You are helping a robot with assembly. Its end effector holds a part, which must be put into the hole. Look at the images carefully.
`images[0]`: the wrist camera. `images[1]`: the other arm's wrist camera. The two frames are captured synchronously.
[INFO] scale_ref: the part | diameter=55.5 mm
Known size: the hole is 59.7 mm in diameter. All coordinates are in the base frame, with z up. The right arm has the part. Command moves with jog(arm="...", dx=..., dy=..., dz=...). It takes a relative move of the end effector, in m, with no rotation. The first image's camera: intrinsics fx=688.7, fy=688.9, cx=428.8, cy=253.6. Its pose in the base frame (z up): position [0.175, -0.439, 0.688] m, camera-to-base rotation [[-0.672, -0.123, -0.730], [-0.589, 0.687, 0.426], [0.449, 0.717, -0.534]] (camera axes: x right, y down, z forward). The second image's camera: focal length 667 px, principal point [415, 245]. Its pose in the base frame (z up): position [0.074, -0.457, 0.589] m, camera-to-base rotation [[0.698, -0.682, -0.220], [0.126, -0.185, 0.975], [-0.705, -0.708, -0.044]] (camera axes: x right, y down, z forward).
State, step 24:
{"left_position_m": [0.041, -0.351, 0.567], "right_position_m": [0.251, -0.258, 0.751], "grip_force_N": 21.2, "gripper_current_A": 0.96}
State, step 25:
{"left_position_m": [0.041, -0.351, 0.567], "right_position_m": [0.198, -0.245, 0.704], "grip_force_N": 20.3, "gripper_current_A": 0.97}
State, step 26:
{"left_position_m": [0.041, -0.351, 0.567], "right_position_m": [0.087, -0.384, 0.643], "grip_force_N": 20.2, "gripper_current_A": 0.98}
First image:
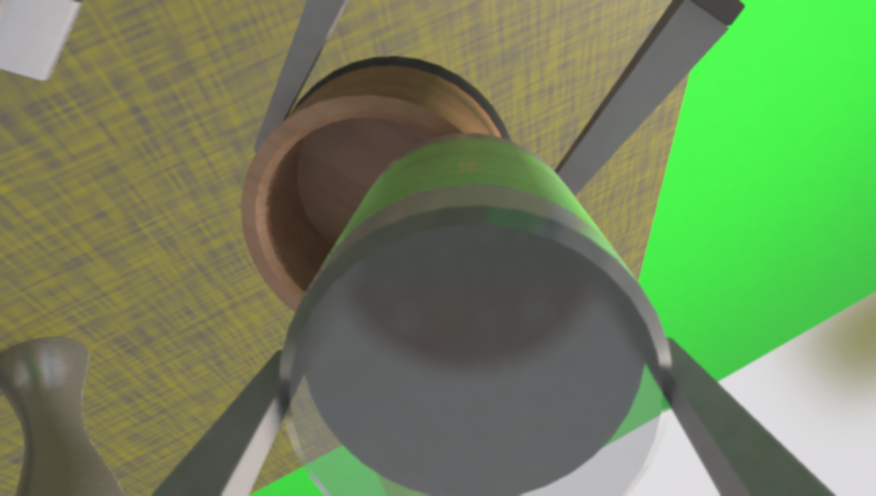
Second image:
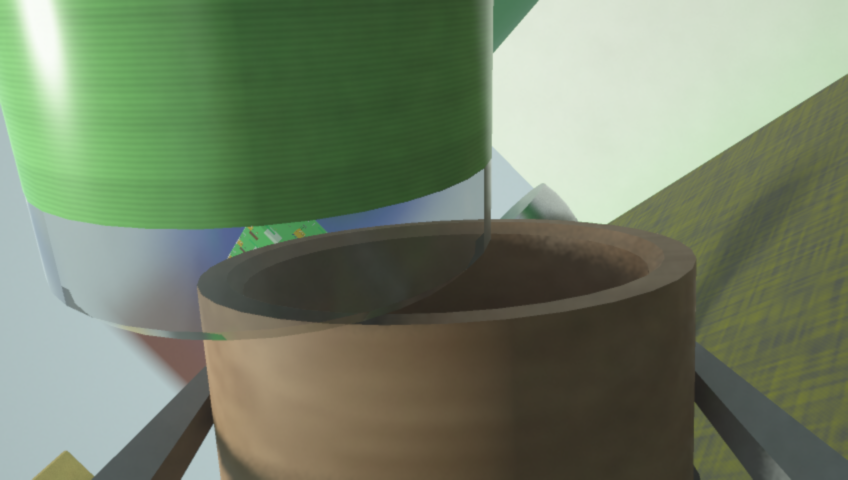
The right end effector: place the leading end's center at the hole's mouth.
jog(arm="right", dx=0.011, dy=0.015, dz=-0.017)
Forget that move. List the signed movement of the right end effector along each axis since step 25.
[-0.111, -0.139, -0.061]
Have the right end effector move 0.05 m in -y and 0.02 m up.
jog(arm="right", dx=0.000, dy=-0.050, dz=0.020)
